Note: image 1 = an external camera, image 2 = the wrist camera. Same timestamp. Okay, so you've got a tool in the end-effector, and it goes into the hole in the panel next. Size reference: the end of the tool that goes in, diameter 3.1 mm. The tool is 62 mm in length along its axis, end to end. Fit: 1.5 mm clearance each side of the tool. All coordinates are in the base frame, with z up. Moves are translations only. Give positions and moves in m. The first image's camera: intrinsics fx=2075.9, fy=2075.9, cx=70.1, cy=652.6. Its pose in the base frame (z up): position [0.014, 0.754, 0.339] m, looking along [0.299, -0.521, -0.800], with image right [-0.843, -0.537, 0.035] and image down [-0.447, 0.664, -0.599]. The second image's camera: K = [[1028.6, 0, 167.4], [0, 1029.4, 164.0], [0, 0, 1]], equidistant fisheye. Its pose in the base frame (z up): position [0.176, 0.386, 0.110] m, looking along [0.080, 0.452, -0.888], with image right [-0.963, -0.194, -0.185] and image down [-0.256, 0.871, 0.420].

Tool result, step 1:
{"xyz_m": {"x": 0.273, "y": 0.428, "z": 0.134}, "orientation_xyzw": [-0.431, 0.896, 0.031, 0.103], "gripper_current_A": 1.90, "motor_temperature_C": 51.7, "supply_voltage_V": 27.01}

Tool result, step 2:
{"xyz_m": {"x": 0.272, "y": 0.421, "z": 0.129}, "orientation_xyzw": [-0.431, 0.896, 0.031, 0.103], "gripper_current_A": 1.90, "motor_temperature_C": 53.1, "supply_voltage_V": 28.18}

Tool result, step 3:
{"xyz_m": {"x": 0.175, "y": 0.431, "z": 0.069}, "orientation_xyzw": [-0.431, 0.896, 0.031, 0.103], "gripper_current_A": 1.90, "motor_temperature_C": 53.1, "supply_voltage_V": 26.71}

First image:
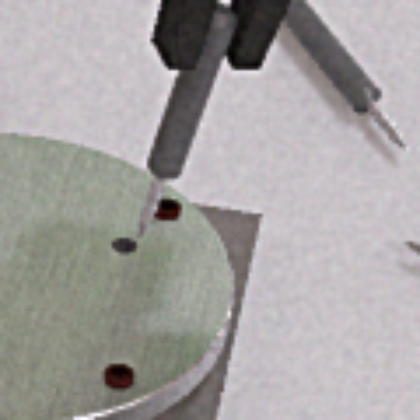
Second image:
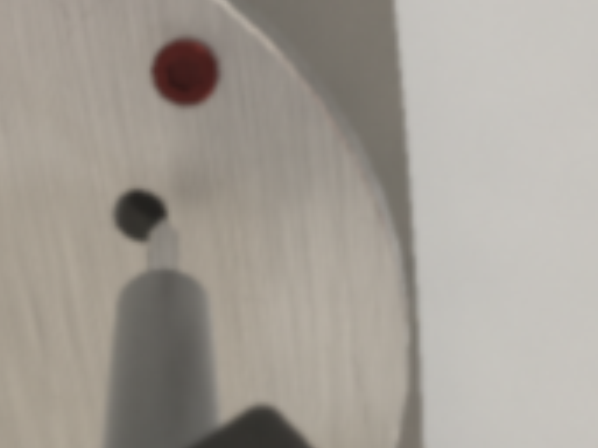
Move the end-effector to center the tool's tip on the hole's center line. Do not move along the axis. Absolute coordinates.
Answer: {"x": 0.178, "y": 0.432, "z": 0.069}
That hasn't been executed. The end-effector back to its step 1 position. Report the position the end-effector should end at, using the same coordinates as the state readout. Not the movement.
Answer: {"x": 0.273, "y": 0.428, "z": 0.134}
